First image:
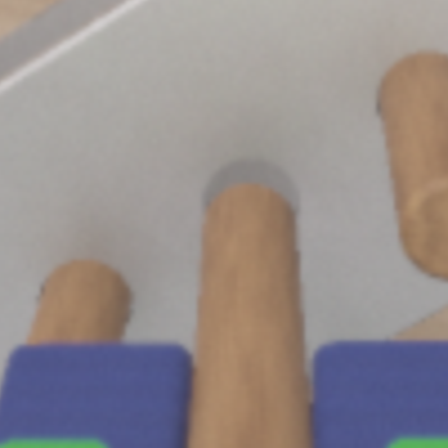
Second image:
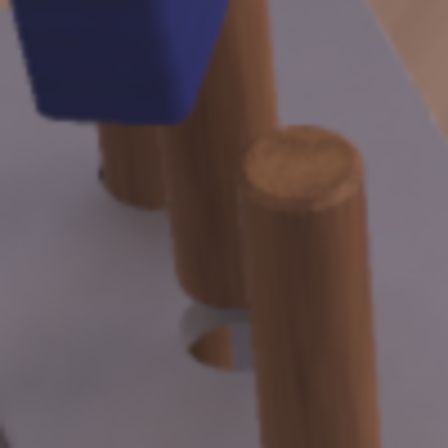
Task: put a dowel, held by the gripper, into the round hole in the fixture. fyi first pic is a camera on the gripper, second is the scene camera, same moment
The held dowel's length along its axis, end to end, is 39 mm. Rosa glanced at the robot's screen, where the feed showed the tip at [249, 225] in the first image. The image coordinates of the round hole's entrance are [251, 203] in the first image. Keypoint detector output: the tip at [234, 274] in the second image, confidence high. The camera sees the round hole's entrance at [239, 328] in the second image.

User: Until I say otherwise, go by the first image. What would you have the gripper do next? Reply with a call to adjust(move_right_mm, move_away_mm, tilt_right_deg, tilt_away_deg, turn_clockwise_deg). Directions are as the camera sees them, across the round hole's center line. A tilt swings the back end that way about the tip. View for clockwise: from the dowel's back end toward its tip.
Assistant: adjust(0.0, 0.0, -1, 0, 0)
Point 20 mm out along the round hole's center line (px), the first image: [243, 329]
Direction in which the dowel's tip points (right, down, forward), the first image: [-0.02, -0.41, 0.91]
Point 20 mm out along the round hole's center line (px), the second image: [212, 43]
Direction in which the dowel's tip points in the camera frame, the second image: [0.00, 0.60, 0.80]
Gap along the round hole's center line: 4 mm
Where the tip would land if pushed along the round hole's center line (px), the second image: [239, 328]
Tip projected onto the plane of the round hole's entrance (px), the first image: [251, 203]
